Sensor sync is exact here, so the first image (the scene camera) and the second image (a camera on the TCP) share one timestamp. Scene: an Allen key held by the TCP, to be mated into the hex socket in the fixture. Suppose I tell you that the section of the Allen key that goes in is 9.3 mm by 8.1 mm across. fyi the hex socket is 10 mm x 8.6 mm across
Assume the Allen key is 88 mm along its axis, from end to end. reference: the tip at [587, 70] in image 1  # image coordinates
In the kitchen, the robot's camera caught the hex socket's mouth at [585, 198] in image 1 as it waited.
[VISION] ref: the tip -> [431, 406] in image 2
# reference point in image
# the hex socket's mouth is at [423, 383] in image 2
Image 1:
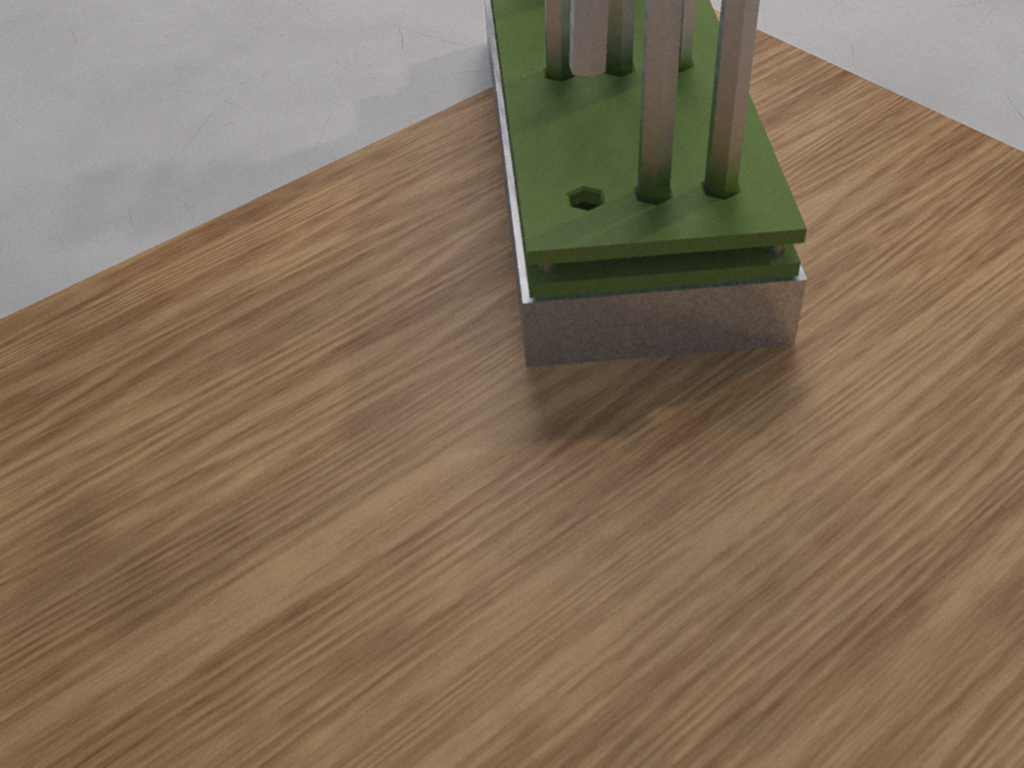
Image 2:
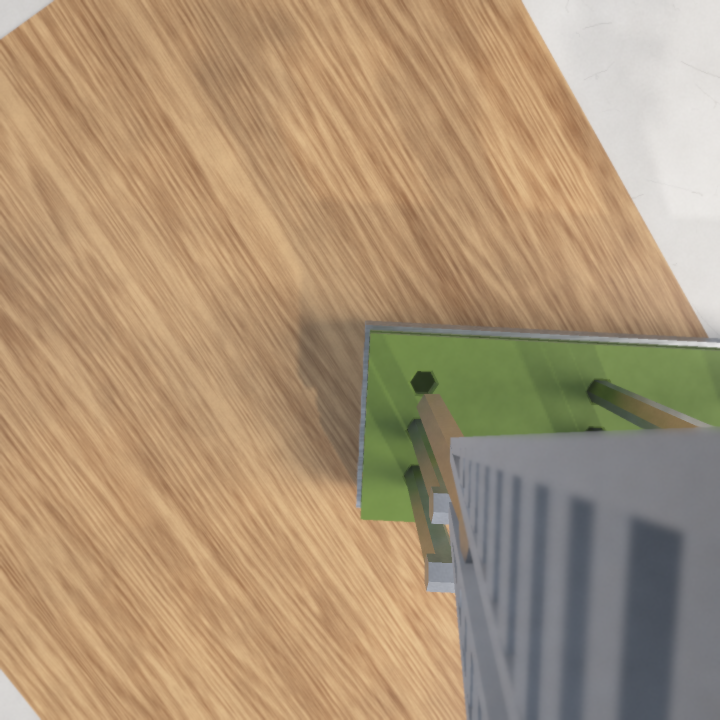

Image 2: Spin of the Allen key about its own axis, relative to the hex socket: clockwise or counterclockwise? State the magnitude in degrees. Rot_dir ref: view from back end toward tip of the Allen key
3° counterclockwise
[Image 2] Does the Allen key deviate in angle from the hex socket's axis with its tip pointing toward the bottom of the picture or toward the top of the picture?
up
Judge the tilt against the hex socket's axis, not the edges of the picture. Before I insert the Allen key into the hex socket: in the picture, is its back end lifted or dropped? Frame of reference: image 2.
Dropped
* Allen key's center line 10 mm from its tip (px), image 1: [588, 32]
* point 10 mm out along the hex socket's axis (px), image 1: [585, 167]
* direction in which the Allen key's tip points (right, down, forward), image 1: [0.01, 0.70, 0.71]
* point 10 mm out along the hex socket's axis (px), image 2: [426, 388]
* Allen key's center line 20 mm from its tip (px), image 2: [440, 424]
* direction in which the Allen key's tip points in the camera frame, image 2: [0.00, -0.17, 0.99]
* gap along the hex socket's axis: 39.6 mm
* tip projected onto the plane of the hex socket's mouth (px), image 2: [418, 382]
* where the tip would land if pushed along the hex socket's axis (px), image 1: [586, 202]
